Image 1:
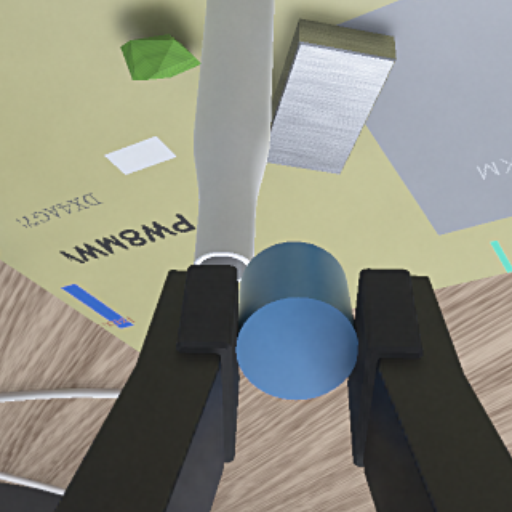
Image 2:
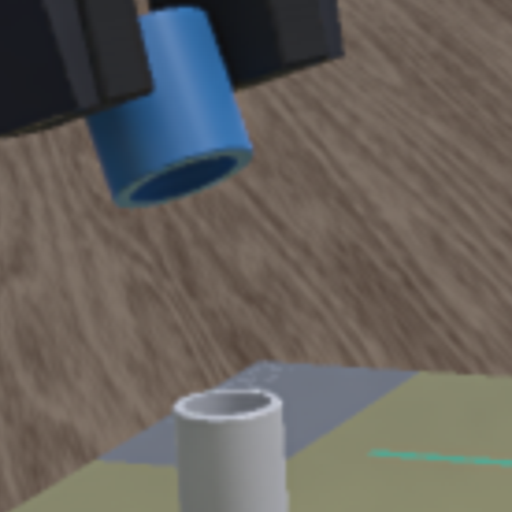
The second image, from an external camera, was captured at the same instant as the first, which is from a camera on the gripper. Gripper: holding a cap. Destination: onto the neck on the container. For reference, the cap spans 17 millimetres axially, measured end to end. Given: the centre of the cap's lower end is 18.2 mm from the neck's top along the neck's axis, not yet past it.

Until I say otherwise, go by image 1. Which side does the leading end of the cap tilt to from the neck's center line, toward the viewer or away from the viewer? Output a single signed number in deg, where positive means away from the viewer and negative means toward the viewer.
30
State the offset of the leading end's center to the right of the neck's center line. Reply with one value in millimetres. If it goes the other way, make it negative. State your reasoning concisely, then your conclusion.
Leading end at (293,288), neck at (223,269)
Gap along the axis ≈ 18.2 mm
Pushed straight on, it lands at (294,193)
Its miss has a component of 67.5 px to the right
Scale that way ≈ 5.58 px/mm
Offset = 67.5 / 5.58 = 12.1 mm
Answer: 12.1
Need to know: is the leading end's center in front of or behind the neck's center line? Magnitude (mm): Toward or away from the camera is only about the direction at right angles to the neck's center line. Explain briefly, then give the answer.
Image 1: leading end at (293,288), neck at (223,269)
Image 2: leading end at (184,179), neck at (227,403)
Let g be the gap along the axis, d the offset away from image 1's camera, and s the offset to the right in image 1
s ≈ 12.1 mm
In image 1 it looks 2.4 mm out along the axis: 0.85 g + 0.52 d - 0.02 s = 2.4
In image 2 it looks 24.9 mm out along the axis: 0.96 g - 0.22 d + 0.14 s = 24.9
Solving: g = 18.4 mm, d = -25.0 mm
Answer: In front, 25.0 mm
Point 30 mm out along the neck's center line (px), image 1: (213,418)
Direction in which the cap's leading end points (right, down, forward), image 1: [0.01, -0.44, 0.90]
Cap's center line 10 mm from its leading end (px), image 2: (155,96)
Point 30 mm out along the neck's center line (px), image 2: (210,120)
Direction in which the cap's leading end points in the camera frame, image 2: [0.32, 0.94, -0.09]
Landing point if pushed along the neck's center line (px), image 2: (194,340)
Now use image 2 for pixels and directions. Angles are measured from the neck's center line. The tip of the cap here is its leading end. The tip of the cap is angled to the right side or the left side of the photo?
It is angled to the right side.
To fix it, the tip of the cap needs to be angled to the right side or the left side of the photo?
It needs to be angled to the left side.
